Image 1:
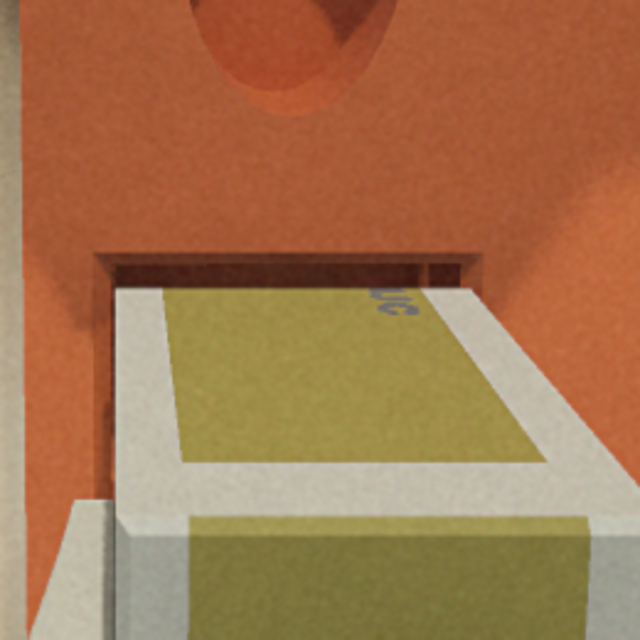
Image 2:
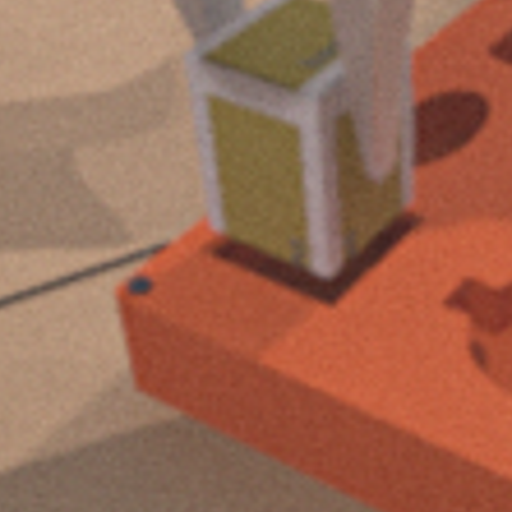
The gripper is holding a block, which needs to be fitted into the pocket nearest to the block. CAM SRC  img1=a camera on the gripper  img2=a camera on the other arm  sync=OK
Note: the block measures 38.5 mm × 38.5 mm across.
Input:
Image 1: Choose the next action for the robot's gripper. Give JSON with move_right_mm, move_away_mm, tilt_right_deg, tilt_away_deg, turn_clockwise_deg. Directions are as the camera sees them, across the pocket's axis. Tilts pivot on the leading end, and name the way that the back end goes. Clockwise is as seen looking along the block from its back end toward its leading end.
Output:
{"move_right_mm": 0.1, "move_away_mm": 0.5, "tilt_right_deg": 0, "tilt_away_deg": 0, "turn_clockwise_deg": 0}
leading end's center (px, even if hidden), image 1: (288, 454)
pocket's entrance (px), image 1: (284, 437)
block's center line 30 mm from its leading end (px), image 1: (332, 600)
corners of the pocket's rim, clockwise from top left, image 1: (110, 269), (465, 269), (452, 599), (110, 599)
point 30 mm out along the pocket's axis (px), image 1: (326, 573)
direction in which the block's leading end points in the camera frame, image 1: [0.00, -0.15, 0.99]
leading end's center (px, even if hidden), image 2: (313, 216)
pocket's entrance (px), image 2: (314, 233)
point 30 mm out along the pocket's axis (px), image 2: (306, 139)
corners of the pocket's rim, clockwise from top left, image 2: (208, 248), (298, 174), (417, 219), (331, 301)
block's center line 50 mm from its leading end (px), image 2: (299, 49)
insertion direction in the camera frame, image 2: [0.00, 0.74, 0.67]
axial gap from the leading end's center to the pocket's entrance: 5.3 mm
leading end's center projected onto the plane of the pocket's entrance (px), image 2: (314, 232)
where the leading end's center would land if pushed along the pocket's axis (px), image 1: (282, 433)
